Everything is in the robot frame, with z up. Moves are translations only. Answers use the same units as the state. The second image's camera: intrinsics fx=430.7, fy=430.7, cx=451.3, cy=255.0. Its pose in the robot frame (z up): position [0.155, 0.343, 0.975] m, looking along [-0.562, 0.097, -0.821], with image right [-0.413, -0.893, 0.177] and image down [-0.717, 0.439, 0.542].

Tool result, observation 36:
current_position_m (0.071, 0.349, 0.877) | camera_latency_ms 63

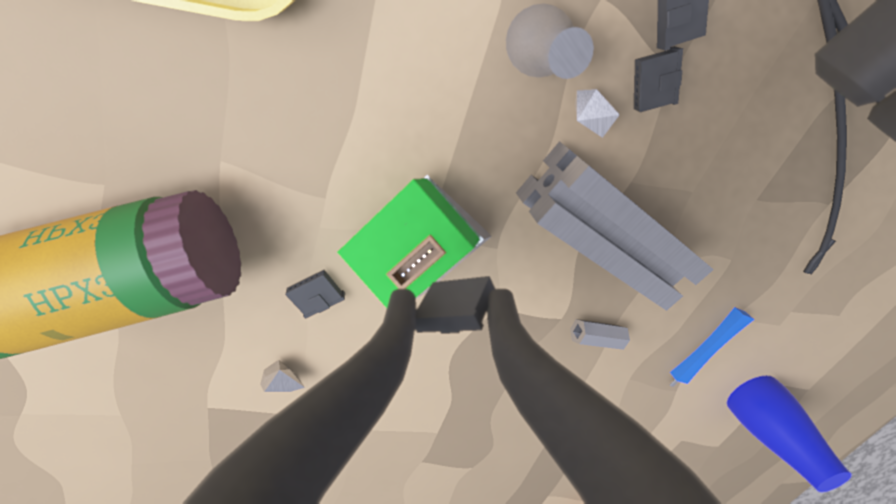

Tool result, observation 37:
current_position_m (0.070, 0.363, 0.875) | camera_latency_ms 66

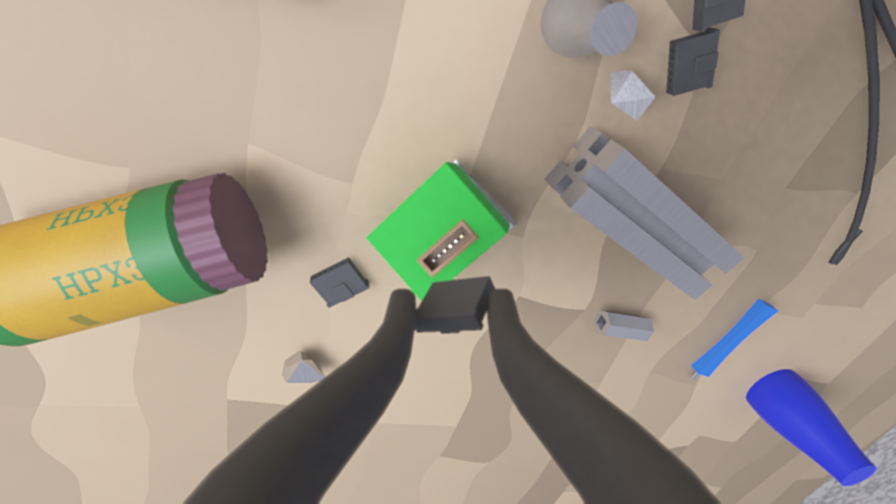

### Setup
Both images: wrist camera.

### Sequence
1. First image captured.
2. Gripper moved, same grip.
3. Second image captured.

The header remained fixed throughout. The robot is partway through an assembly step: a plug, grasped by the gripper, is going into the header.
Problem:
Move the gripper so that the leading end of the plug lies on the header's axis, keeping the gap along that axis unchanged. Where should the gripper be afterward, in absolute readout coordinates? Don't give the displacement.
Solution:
(0.078, 0.371, 0.869)
